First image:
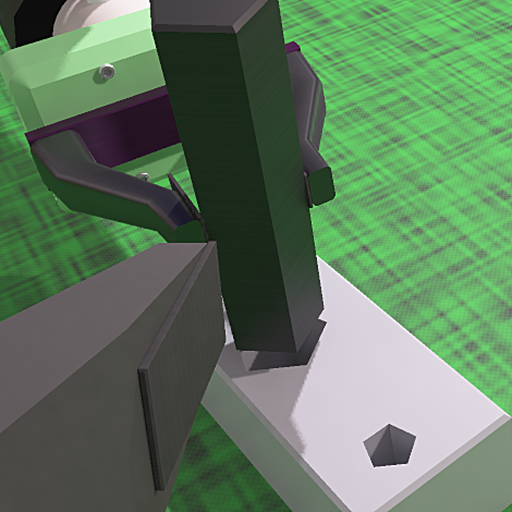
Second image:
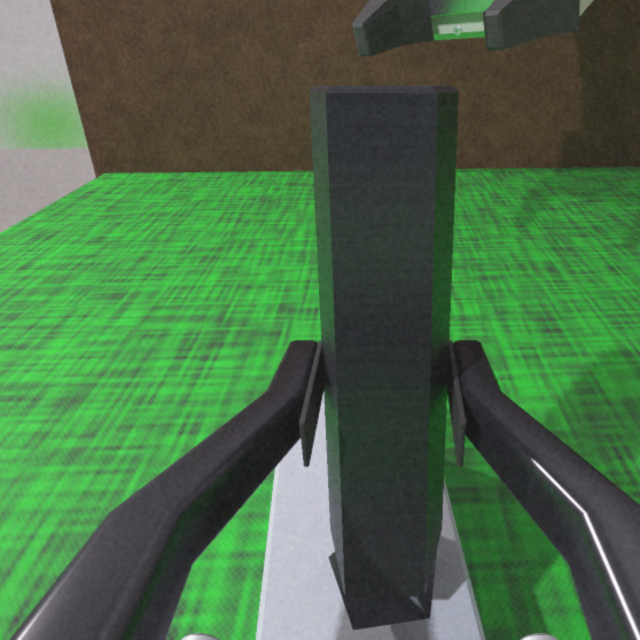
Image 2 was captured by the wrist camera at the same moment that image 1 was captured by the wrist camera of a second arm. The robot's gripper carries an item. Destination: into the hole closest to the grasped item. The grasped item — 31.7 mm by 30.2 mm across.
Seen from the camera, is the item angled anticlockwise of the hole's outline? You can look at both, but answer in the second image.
No

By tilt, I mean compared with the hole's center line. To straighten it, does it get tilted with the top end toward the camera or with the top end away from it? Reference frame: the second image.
Top toward

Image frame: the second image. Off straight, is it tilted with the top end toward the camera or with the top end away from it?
Top away
